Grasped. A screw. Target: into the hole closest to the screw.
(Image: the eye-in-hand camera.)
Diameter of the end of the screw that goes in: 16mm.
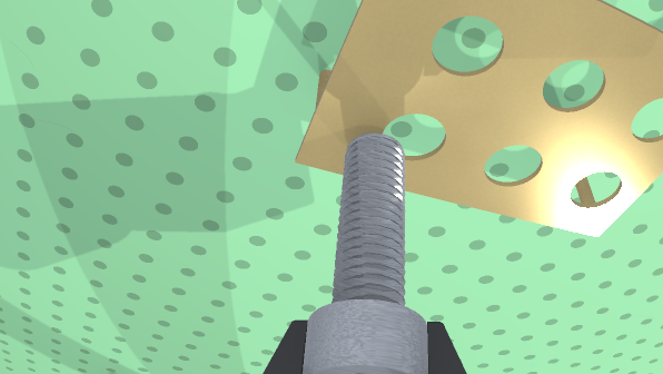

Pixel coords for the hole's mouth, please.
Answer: (414, 138)
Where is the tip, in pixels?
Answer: (375, 153)
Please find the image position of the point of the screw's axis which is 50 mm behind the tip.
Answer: (367, 322)
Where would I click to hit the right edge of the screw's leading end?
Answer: (402, 152)
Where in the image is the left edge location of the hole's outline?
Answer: (382, 139)
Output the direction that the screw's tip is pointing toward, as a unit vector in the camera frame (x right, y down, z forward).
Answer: [0.00, -0.69, 0.72]
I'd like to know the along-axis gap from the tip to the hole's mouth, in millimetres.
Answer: 4 mm
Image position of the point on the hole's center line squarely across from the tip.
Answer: (414, 147)
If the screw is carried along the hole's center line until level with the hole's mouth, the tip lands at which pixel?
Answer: (375, 143)
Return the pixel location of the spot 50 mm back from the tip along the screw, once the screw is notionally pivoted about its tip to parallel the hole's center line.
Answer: (377, 322)
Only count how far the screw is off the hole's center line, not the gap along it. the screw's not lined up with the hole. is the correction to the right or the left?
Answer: to the right
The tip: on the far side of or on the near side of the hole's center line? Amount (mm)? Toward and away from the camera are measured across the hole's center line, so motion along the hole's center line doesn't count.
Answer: far side, 1 mm
